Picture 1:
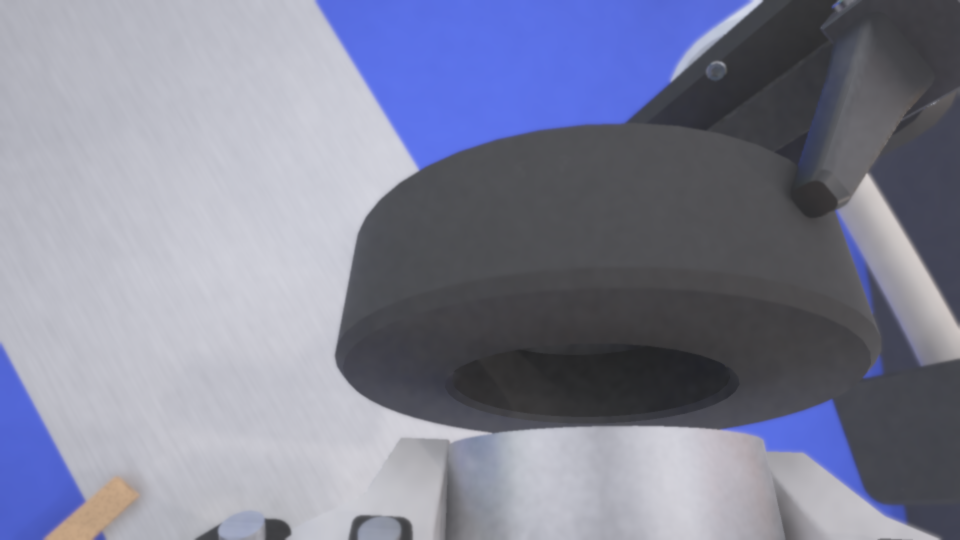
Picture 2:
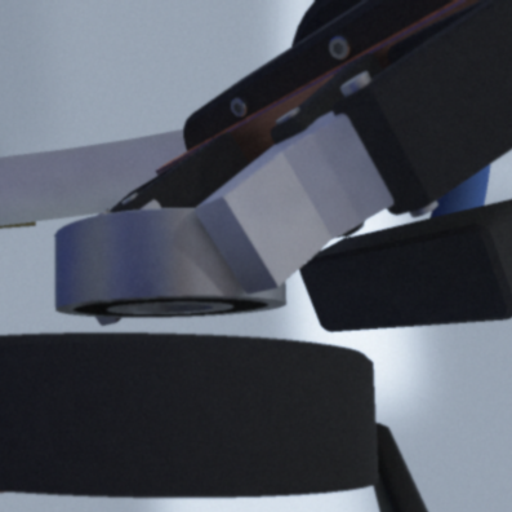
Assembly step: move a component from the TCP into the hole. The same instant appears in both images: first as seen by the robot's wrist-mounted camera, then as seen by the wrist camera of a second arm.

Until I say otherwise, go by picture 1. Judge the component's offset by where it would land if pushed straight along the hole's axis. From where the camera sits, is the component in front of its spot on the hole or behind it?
in front

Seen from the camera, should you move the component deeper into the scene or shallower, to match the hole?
Deeper

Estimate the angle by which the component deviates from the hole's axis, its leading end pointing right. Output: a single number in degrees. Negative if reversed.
-1

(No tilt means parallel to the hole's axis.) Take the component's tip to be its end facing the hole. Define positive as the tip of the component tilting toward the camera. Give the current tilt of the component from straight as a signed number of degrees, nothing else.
4

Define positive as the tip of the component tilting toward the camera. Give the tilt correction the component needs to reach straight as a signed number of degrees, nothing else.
-4
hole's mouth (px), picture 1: (584, 393)
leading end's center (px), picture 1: (596, 448)
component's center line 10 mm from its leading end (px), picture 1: (603, 520)
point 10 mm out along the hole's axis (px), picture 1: (588, 453)
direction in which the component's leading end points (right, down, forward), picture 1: [0.01, -0.90, 0.43]
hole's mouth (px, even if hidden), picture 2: (144, 357)
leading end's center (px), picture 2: (169, 308)
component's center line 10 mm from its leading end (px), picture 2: (168, 259)
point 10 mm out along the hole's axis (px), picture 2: (145, 306)
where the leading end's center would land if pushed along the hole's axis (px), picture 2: (169, 358)
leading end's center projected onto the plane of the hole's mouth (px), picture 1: (592, 384)
